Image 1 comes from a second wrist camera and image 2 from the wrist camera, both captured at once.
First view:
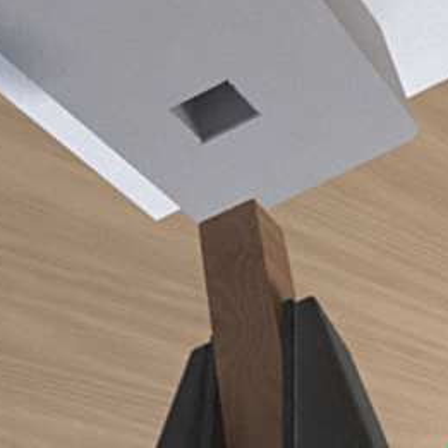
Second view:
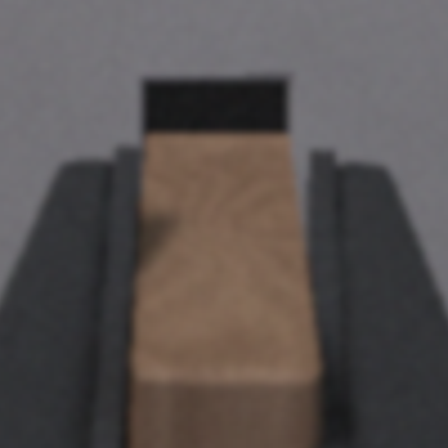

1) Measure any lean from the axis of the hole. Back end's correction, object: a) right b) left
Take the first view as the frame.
a
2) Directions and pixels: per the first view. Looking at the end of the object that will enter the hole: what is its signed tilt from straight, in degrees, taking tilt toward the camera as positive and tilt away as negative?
-4°
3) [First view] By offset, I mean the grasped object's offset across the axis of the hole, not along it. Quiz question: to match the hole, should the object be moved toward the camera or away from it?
Toward it
